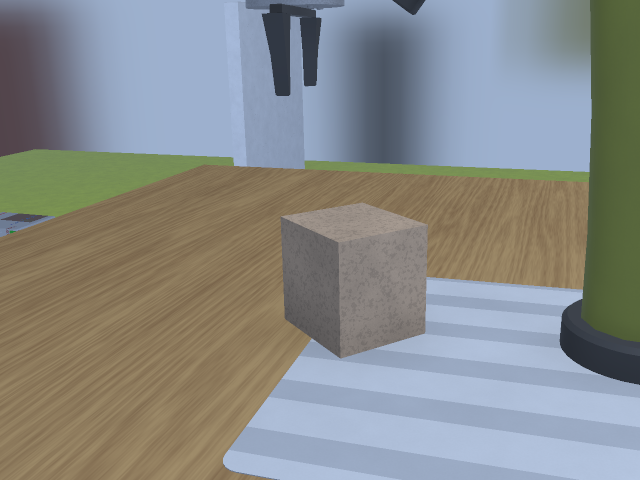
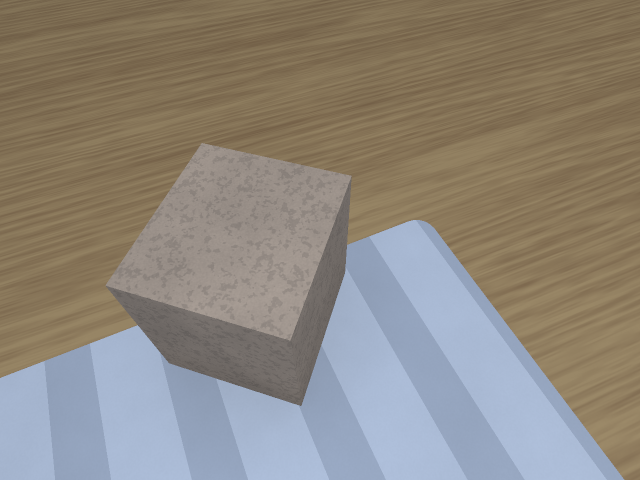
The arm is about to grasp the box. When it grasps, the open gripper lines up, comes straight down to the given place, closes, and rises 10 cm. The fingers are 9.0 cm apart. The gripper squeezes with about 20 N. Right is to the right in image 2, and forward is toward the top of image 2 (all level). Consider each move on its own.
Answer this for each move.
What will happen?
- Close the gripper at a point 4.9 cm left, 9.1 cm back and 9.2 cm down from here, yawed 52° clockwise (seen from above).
It's held firmly, and lifts cleanly.
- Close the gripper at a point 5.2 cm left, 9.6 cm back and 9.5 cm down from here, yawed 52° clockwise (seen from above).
It's held firmly, and lifts cleanly.
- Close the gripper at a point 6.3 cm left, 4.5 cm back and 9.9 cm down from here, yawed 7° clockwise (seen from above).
It slips out as the fingers close.
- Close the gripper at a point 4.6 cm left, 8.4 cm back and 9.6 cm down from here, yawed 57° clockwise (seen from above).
It's held firmly, and lifts cleanly.
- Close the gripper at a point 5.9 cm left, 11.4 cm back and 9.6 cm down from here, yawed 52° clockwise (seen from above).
It's held firmly, and lifts cleanly.
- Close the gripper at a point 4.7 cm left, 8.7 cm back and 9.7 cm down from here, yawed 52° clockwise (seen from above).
It's held firmly, and lifts cleanly.
